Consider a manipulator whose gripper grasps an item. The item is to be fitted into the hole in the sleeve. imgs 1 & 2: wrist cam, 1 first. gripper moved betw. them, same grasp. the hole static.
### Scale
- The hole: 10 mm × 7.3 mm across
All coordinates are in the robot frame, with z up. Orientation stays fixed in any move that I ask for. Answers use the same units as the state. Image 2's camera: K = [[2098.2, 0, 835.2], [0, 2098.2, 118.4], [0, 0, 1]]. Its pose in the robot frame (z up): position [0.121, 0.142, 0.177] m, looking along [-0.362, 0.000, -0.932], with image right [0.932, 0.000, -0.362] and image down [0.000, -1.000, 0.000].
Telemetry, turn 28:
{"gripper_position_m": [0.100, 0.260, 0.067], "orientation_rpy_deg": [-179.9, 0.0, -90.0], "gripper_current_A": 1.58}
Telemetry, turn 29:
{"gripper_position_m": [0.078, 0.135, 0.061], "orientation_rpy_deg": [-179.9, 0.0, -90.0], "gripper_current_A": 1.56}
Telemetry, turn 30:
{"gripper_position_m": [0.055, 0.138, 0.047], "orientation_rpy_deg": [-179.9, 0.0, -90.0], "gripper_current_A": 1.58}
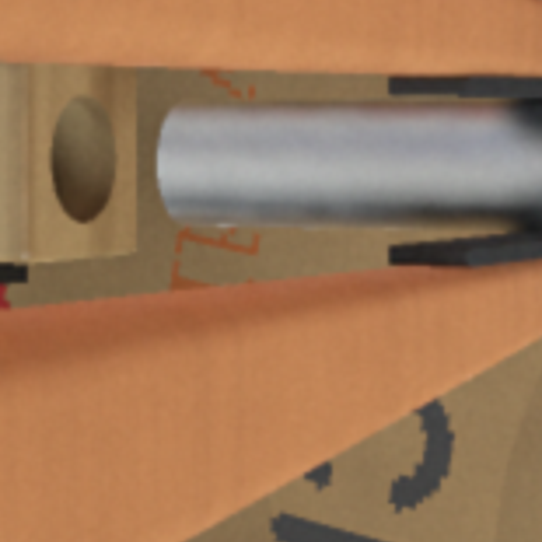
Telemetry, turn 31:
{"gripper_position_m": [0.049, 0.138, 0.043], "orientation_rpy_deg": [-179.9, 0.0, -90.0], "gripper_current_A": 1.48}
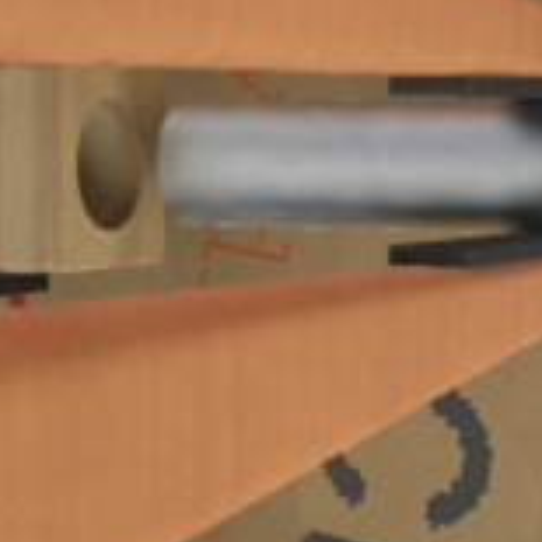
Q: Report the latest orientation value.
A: [-179.9, 0.0, -90.0]
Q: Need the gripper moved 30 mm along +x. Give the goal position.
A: [0.079, 0.138, 0.043]
